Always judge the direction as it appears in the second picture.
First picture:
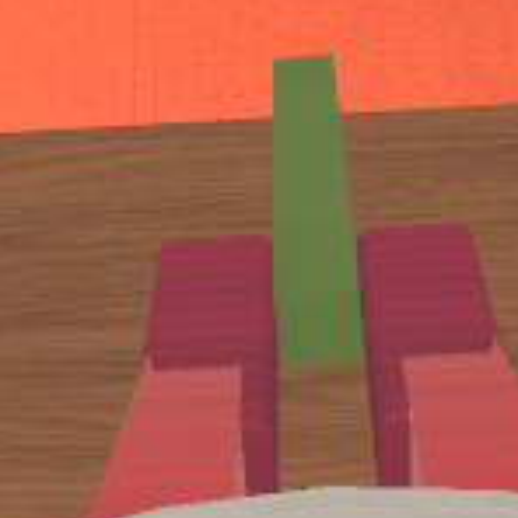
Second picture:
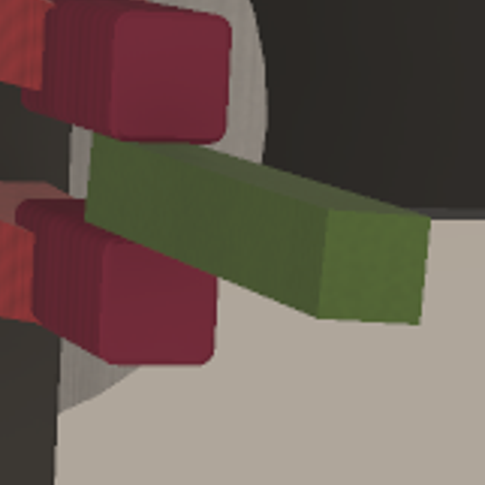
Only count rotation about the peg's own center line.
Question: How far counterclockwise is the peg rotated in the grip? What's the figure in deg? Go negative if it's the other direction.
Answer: -3

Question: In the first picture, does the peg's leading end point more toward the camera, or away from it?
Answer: away
